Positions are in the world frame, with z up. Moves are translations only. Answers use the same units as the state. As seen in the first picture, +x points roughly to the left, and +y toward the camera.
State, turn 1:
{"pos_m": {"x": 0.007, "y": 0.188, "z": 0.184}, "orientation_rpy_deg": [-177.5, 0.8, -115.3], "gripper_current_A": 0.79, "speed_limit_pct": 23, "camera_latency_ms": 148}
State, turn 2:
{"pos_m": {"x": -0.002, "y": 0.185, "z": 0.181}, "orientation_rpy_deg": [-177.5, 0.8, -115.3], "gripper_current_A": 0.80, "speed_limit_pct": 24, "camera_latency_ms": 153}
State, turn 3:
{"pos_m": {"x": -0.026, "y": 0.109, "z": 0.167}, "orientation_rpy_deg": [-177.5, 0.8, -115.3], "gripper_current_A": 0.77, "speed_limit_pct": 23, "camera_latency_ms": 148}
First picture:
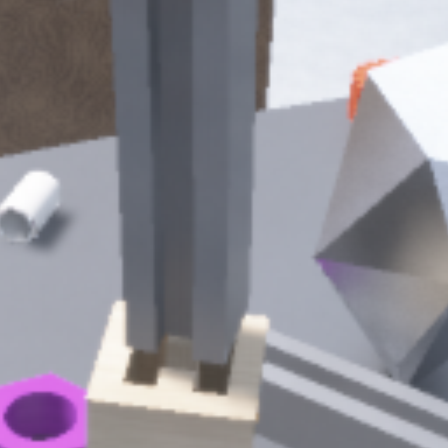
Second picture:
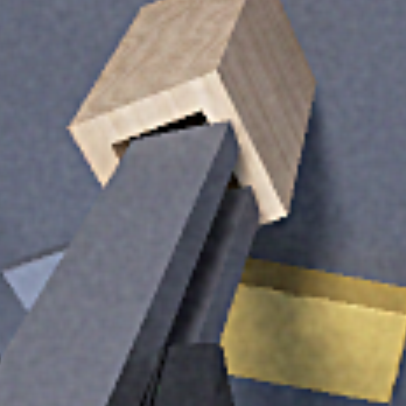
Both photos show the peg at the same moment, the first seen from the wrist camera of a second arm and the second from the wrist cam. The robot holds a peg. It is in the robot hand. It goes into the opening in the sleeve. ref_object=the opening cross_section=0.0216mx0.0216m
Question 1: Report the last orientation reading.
[-177.5, 0.8, -115.3]
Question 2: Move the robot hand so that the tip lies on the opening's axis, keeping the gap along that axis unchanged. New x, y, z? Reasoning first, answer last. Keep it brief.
Now at {"x": -0.026, "y": 0.109, "z": 0.167}
Move by {"x": 0.001, "y": 0.005, "z": 0.000}
x: -0.026 + 0.001 = -0.025
y: 0.109 + 0.005 = 0.114
z: 0.167 + 0.000 = 0.167
Answer: {"x": -0.025, "y": 0.114, "z": 0.167}
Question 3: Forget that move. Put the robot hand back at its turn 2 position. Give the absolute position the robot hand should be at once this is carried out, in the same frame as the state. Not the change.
{"x": -0.002, "y": 0.185, "z": 0.181}
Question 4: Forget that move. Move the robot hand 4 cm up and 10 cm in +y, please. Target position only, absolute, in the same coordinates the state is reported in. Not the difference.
{"x": -0.026, "y": 0.209, "z": 0.207}
